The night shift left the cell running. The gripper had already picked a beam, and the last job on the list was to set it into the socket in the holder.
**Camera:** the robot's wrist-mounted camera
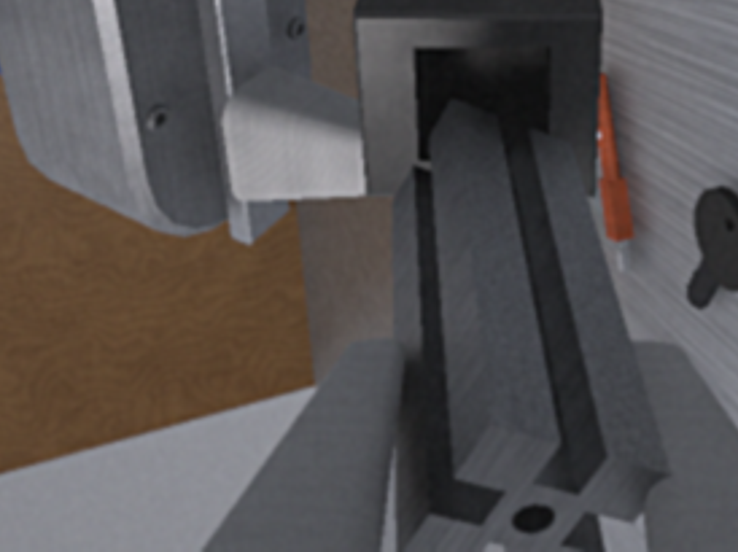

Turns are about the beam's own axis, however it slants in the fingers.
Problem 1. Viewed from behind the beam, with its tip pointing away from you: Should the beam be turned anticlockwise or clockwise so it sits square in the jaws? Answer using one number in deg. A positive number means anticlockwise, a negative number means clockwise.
28

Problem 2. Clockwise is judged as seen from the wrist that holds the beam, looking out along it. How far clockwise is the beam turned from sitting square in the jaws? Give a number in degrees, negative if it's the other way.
28

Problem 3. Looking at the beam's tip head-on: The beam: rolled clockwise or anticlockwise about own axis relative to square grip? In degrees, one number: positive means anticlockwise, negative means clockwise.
28

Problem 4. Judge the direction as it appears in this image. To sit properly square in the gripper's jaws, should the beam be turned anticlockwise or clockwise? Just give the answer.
Anticlockwise
